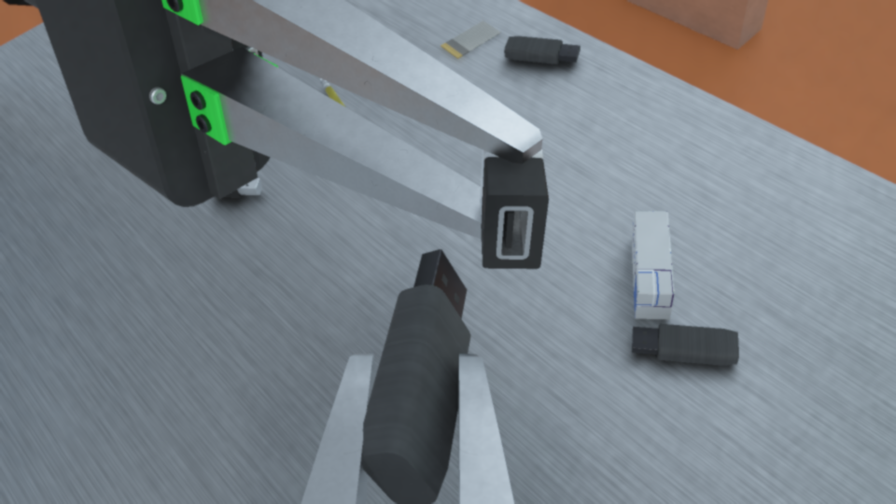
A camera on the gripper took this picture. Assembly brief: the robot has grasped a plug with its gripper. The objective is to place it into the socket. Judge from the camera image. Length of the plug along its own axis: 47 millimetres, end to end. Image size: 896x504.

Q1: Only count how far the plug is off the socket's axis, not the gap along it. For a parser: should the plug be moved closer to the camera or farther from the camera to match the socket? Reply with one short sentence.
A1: It should be moved closer to the camera.
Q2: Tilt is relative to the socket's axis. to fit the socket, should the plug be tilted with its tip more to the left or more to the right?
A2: left
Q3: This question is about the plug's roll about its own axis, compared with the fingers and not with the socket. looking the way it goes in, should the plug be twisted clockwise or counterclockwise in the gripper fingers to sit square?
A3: clockwise
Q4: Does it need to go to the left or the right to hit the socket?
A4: right
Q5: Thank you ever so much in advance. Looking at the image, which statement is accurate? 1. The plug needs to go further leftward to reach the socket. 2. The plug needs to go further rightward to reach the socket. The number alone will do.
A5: 2
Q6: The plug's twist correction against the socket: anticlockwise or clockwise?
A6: The twist correction is clockwise.
